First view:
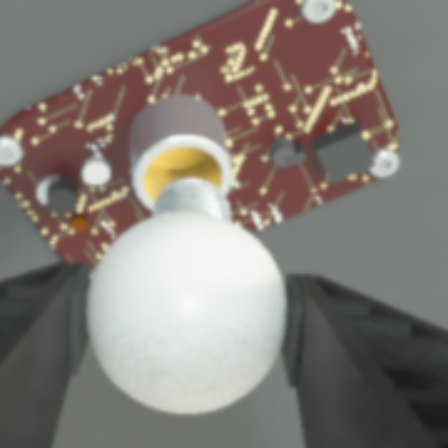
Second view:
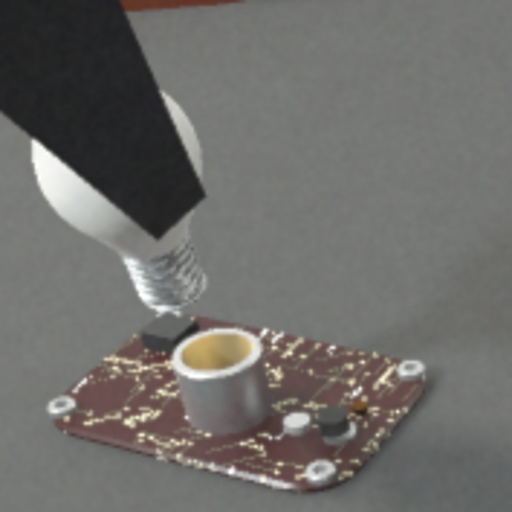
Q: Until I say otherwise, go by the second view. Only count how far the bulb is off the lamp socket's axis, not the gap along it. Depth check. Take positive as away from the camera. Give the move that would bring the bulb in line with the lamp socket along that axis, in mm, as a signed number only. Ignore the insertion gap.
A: +2
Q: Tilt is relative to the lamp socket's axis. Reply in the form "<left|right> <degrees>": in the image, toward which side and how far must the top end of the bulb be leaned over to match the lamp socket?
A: right 7
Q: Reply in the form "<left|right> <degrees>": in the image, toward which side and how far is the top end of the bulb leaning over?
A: left 7
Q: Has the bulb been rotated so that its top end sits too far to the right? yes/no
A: no
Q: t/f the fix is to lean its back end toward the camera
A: false
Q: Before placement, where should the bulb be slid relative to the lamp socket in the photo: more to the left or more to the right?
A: It should be slid more to the right.
